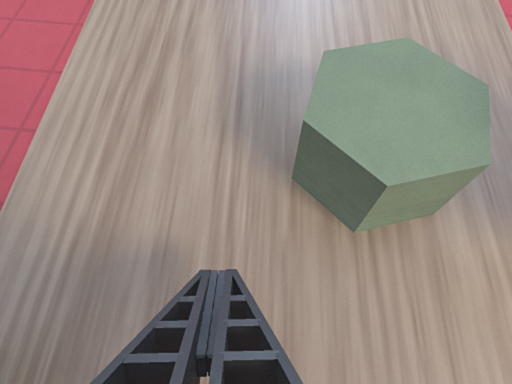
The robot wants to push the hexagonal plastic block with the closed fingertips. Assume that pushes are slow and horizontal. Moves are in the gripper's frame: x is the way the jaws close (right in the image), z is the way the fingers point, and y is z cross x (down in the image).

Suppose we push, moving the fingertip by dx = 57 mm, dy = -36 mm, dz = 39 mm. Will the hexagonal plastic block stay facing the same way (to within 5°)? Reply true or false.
true

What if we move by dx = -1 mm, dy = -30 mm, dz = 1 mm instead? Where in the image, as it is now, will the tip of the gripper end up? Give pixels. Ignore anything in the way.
(210, 186)

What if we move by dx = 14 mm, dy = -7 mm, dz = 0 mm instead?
(263, 258)

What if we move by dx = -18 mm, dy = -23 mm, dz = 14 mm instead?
(162, 192)

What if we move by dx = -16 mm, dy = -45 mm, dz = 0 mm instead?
(149, 133)
